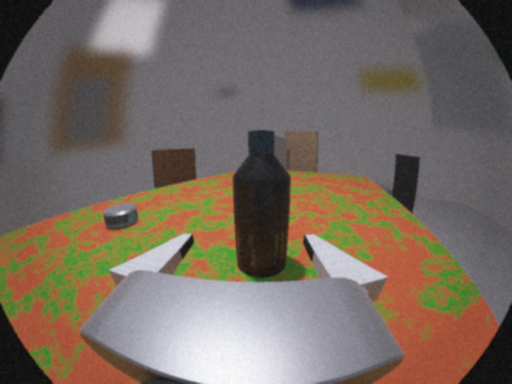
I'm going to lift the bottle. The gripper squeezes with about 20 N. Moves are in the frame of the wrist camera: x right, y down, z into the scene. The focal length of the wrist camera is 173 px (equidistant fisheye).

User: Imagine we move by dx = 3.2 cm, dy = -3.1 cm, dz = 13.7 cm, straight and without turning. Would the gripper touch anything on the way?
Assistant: Yes

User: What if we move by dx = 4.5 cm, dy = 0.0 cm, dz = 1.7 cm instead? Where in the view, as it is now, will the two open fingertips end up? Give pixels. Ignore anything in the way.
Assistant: (246, 235) and (341, 231)

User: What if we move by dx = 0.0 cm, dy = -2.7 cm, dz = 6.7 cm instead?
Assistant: (211, 203) and (289, 202)

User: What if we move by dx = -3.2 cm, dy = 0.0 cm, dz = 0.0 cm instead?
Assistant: (162, 235) and (265, 240)

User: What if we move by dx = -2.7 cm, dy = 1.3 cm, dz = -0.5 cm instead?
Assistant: (166, 250) and (271, 256)

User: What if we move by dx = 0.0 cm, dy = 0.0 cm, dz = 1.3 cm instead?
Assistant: (198, 234) and (299, 235)

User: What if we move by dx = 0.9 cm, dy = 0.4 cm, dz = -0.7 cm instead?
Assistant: (201, 245) and (315, 245)

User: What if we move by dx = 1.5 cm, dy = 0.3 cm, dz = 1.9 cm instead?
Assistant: (214, 237) and (312, 236)

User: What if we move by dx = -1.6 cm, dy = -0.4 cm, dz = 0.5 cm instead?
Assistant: (180, 231) and (284, 233)
